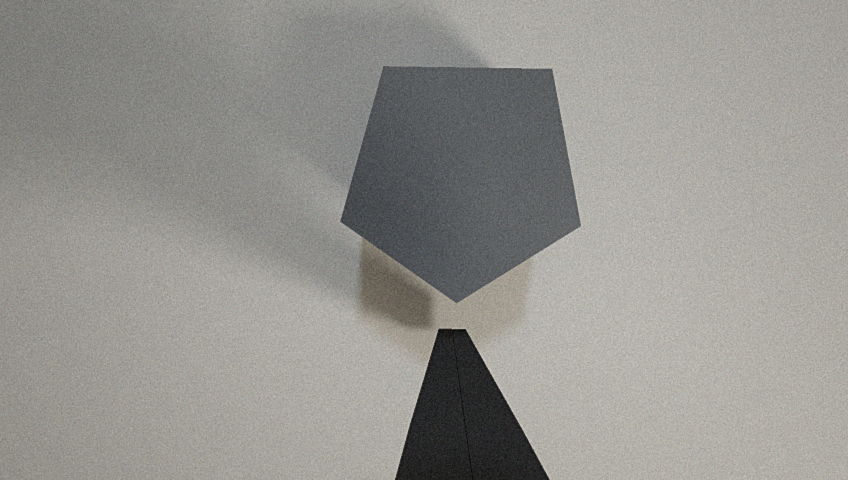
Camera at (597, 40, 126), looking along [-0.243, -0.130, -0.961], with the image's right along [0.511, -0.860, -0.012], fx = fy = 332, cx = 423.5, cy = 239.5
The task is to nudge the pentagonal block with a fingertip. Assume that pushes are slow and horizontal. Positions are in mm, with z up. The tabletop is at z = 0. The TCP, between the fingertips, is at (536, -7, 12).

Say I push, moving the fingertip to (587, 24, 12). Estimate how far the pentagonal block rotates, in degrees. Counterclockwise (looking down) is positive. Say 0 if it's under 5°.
0

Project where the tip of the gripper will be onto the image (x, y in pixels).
(453, 194)

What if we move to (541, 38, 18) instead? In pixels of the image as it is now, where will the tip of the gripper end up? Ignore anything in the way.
(351, 286)

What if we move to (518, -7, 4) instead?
(427, 367)
